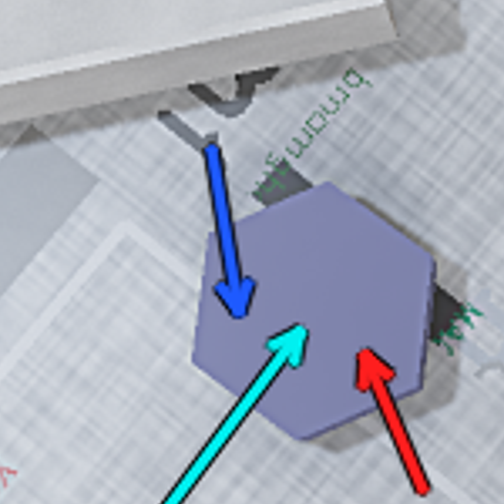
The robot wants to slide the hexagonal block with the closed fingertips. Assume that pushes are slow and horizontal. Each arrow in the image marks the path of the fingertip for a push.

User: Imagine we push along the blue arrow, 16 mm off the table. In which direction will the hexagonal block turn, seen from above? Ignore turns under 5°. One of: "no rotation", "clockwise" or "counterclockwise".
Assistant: counterclockwise
